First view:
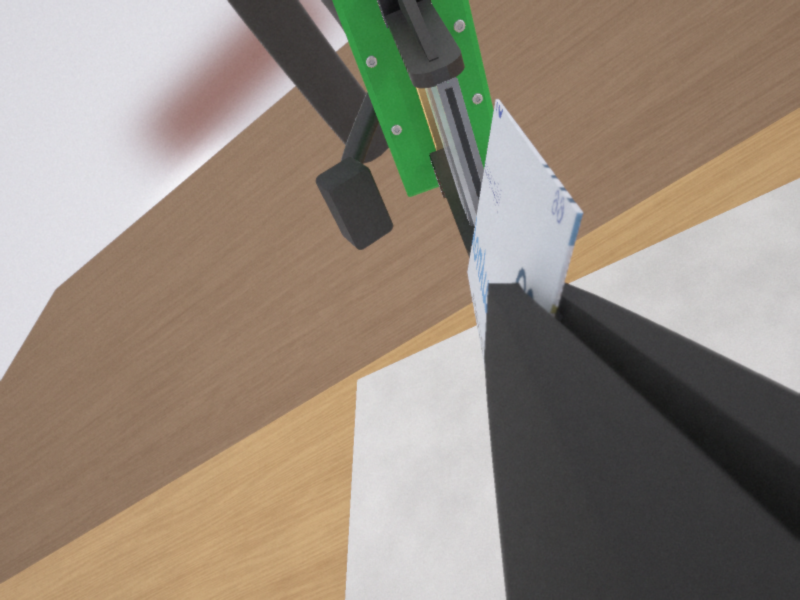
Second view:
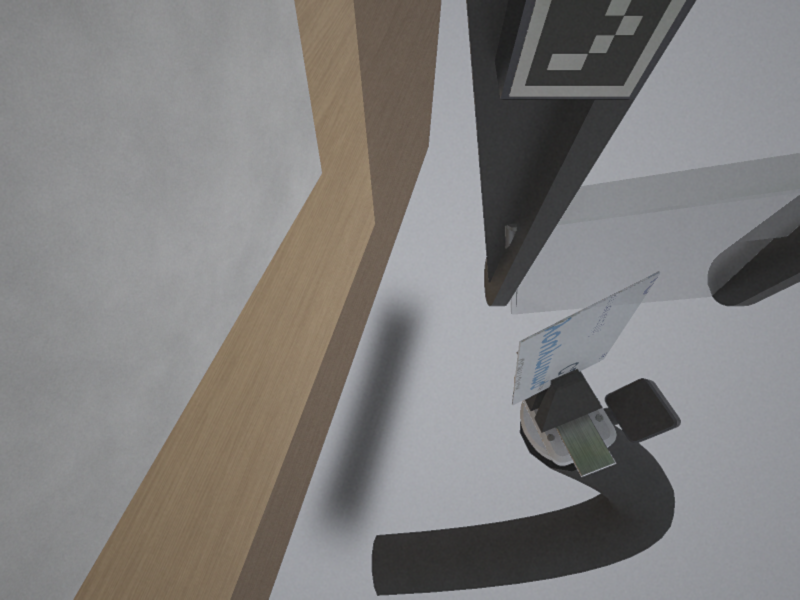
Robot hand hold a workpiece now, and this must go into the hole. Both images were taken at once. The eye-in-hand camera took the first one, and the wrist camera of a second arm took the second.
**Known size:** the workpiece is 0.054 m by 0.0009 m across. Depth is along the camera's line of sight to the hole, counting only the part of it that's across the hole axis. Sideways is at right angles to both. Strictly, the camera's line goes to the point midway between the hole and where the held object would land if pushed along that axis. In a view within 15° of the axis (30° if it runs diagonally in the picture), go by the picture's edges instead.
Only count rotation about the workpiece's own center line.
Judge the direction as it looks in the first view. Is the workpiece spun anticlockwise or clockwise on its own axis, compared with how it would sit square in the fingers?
clockwise
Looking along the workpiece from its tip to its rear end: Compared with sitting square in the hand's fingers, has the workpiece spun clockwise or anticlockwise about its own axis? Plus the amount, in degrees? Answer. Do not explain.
5° anticlockwise
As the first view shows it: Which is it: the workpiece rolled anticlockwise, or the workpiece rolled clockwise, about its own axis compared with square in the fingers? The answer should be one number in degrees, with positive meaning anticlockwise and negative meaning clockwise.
-5
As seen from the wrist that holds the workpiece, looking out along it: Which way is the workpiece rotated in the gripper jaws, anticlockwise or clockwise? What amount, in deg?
5° clockwise
